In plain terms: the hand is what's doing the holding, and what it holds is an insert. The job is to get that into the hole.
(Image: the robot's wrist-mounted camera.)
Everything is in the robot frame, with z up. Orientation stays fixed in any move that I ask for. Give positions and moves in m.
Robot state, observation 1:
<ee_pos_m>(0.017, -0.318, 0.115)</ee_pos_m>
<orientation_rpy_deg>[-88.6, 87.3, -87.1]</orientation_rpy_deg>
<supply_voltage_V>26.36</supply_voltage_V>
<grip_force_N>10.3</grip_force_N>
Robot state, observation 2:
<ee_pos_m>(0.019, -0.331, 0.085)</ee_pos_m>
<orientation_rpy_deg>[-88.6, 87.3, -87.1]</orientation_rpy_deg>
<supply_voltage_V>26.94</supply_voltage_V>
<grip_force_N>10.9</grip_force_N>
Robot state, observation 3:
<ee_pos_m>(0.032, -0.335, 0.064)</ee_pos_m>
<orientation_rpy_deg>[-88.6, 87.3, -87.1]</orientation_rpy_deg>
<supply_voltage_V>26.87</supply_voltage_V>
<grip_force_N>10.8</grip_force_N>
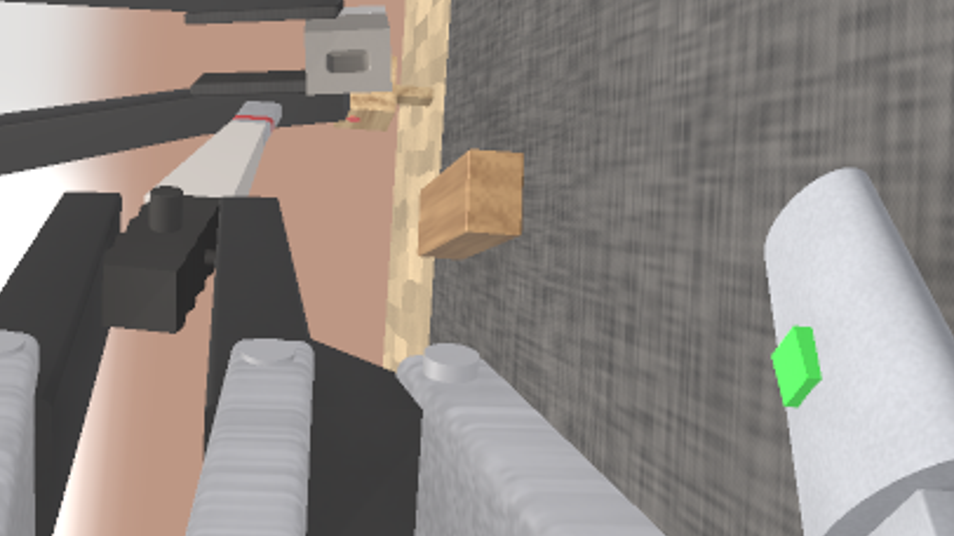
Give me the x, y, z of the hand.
(0.032, -0.335, 0.064)
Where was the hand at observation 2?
(0.019, -0.331, 0.085)
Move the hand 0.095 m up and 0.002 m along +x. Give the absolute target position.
(0.034, -0.335, 0.159)
